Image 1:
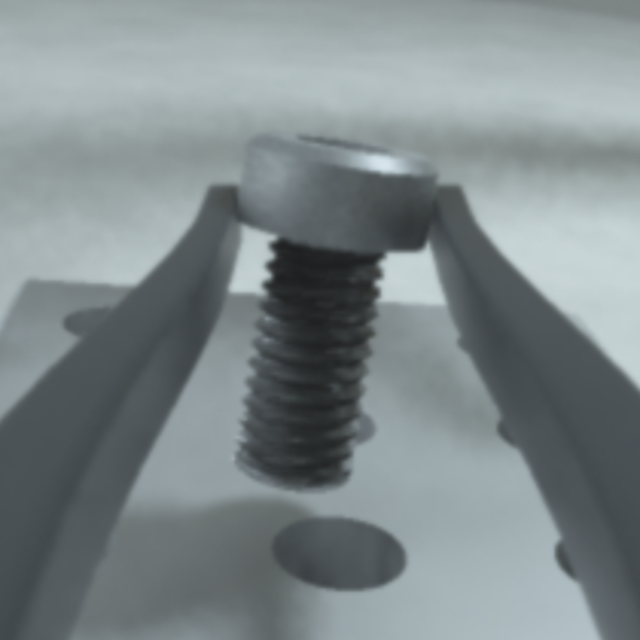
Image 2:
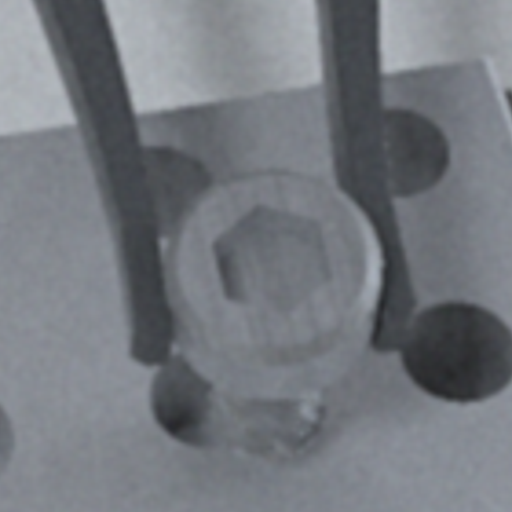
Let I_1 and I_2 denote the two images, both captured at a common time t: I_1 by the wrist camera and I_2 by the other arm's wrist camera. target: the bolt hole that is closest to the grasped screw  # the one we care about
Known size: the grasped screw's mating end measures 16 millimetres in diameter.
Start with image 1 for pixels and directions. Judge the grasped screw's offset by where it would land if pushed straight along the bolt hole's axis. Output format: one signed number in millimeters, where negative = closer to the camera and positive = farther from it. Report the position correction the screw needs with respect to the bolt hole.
-7.0

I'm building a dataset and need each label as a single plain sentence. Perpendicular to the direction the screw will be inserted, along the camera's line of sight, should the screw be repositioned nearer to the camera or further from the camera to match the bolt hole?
It should be repositioned nearer to the camera.

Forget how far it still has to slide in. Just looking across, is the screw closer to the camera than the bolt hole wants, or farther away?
farther away

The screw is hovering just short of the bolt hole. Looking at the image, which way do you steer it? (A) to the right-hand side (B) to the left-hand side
A

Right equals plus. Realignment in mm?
7.1 mm

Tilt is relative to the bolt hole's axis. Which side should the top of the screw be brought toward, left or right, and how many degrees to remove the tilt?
Left, 4°

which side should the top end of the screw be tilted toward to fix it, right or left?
left

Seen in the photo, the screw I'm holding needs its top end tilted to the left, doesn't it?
Yes

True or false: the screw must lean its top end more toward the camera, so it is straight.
True
